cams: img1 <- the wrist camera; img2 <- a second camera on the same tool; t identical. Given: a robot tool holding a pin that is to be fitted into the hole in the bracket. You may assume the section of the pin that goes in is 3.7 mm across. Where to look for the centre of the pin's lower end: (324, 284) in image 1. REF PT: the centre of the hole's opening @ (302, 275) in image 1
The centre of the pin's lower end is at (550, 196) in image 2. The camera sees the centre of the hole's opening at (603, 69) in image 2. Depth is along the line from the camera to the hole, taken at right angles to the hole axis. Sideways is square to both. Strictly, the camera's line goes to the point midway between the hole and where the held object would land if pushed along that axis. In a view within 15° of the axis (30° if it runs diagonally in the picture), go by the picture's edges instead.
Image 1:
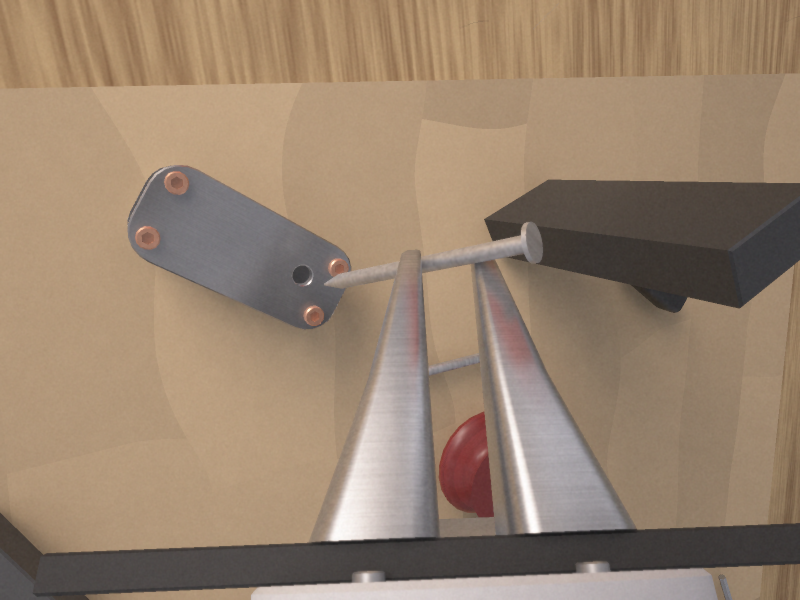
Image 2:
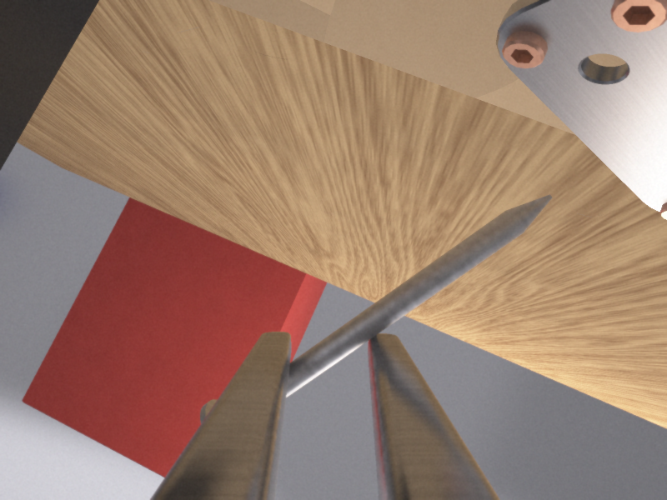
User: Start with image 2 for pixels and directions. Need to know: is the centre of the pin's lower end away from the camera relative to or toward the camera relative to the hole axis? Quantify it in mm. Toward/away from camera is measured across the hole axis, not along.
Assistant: 0.6 mm away
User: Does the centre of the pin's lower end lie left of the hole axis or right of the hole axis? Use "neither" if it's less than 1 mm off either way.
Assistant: neither
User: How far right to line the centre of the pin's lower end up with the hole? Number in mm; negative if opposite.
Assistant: 0.5
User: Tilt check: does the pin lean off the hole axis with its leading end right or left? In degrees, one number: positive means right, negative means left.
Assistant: 34
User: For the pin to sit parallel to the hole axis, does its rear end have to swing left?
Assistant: No
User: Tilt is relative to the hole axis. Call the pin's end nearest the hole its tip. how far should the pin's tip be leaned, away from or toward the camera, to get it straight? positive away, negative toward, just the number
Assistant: +5°
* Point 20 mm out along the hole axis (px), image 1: (324, 288)
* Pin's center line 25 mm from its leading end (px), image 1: (405, 268)
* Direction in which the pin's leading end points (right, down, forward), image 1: [-0.81, 0.13, 0.58]
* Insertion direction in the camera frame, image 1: [-0.43, -0.20, 0.88]
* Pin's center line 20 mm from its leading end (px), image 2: (422, 286)
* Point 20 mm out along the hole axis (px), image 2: (552, 203)
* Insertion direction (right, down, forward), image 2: [0.40, -0.90, 0.15]
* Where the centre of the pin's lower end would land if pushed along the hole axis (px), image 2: (597, 71)
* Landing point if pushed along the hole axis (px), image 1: (303, 272)
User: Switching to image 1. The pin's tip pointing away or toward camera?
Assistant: toward
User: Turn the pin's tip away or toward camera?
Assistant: away
